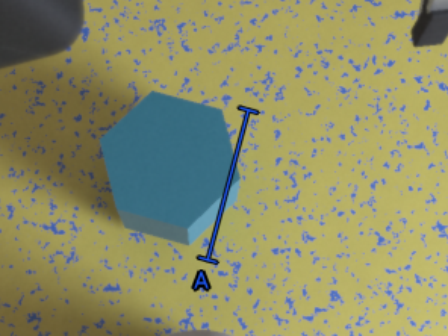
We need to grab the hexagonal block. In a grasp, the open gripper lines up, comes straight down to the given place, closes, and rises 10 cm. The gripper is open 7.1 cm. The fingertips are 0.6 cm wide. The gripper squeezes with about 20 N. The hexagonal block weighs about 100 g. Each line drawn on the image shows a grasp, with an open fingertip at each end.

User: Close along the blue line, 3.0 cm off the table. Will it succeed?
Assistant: No
